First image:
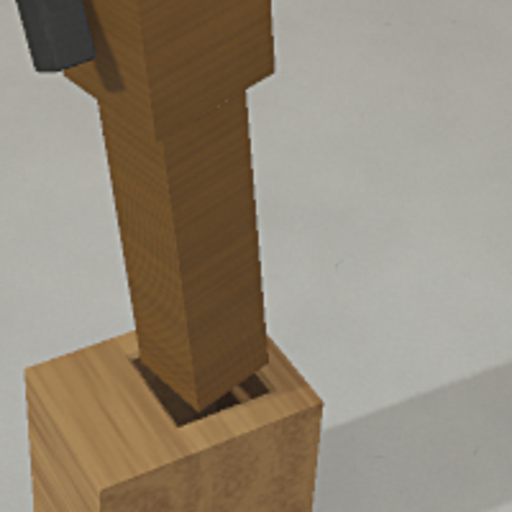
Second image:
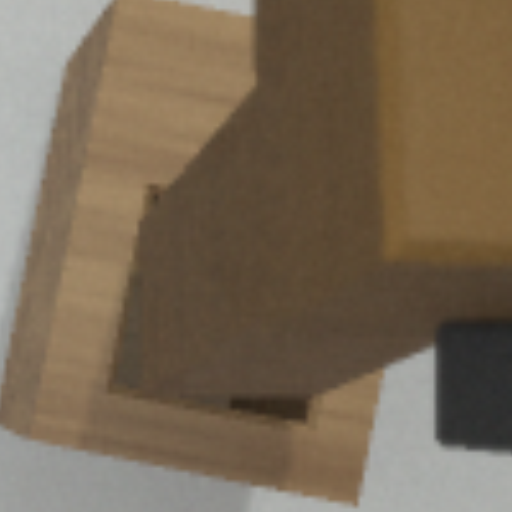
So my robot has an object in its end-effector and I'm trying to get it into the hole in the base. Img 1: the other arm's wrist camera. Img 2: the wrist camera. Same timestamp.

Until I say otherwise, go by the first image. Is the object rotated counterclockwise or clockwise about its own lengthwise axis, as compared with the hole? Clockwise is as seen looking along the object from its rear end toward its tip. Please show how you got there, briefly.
Across its tip, its midline runs from (169, 387) to (239, 339)
Matched to the hole, that would run from (164, 382) to (244, 344)
So it's rolled about 11° counterclockwise
=> counterclockwise
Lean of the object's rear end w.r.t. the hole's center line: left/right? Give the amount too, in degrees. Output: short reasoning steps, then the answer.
Tip at (204, 363)
50 mm back along its center line: (182, 183)
If it were straight, that would be at (211, 172)
The difference has a component of 28.8 px left
At about 5.32 px/mm, that's 28.8 / 5.32 = 5.4 mm
Its rear end leans asin(5.4 / 50) = 6° that way, so its tip points right
=> left, 6 degrees
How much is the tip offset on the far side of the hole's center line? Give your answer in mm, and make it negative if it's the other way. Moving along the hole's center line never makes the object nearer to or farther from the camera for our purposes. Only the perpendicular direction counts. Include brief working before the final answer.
Tip at (204, 363), hole at (200, 372)
Gap along the axis ≈ 3.5 mm
Pushed straight in, it lands at (204, 375)
Its miss has a component of 2.5 px toward the camera
Scale that way ≈ 3.39 px/mm
Offset = 2.5 / 3.39 = 0.7 mm
=> -0.7
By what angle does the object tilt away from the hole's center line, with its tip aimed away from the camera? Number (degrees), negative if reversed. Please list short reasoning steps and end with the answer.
Tip at (204, 363)
50 mm back along its center line: (182, 183)
If it were straight, that would be at (211, 172)
The difference has a component of 10.5 px toward the camera
At about 3.22 px/mm, that's 10.5 / 3.22 = 3.3 mm
Its rear end leans asin(3.3 / 50) = 4° that way, so its tip points away from the camera
=> 4
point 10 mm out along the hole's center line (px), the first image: (201, 338)
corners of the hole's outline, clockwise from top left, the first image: (131, 356), (220, 325), (270, 388), (178, 424)
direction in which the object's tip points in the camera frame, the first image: [0.08, 0.77, 0.64]
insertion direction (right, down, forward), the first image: [-0.03, 0.81, 0.59]
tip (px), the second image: (226, 309)
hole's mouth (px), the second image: (231, 308)
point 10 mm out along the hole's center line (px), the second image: (248, 306)
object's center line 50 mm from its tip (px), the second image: (347, 222)
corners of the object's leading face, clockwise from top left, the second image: (138, 223), (310, 224), (316, 396), (141, 395)
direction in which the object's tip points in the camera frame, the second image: [-0.03, 0.16, 0.99]
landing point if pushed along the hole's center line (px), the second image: (220, 310)
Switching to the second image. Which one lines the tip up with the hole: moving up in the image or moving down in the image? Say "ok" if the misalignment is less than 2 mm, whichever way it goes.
ok
